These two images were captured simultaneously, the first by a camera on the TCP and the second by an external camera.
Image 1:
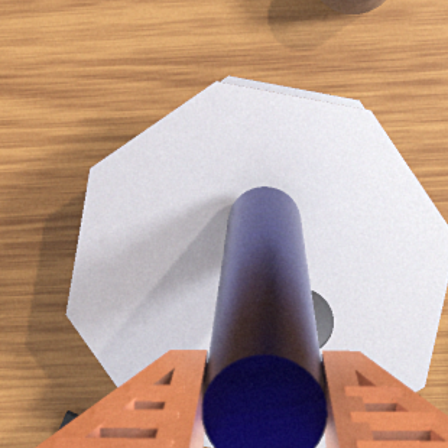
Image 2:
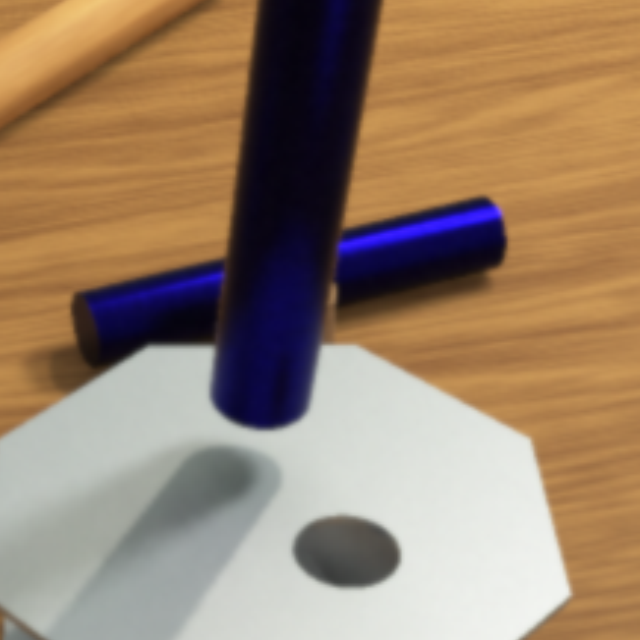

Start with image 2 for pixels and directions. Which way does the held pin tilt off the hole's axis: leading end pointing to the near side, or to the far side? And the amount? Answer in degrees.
far side, 4°

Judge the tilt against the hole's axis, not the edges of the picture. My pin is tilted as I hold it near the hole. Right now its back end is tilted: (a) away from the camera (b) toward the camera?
b

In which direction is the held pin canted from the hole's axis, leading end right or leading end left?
left

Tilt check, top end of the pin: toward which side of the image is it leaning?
Right

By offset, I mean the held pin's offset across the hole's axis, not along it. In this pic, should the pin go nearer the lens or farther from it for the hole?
Nearer

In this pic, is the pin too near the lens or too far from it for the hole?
Too far
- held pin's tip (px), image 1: [264, 222]
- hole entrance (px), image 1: [298, 321]
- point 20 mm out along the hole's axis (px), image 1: [299, 352]
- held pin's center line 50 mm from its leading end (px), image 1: [264, 315]
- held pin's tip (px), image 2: [260, 395]
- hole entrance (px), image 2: [346, 551]
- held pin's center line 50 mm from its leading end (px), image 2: [308, 74]
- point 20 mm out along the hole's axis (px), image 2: [361, 432]
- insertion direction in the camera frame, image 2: [0.03, 0.72, 0.69]
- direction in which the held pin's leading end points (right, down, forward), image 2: [-0.01, 0.66, 0.75]
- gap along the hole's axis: 9.8 mm
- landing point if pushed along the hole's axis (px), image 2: [255, 450]
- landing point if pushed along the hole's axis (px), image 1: [266, 213]

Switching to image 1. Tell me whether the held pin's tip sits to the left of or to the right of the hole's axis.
left
